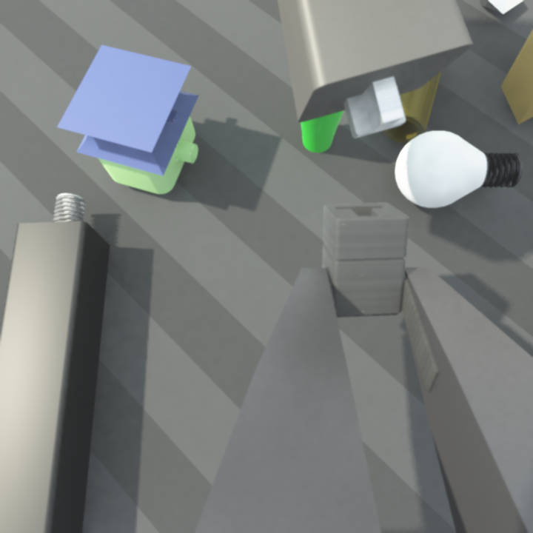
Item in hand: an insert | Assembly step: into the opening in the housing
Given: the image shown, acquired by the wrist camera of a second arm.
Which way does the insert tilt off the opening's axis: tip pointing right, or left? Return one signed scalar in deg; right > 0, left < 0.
18
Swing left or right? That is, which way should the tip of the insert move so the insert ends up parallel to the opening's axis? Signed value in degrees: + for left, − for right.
18
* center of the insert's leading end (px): (384, 126)
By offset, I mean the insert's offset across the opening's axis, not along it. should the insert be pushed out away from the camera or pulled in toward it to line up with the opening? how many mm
pushed out away from the camera, 1.7 mm
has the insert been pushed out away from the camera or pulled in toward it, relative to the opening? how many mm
pulled in toward the camera, 1.7 mm
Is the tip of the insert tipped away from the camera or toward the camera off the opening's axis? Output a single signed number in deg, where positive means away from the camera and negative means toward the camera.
-10
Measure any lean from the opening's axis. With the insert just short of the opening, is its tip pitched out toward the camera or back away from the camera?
Out toward the camera
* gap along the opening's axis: 18.7 mm
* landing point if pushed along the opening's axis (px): (379, 212)
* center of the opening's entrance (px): (363, 209)
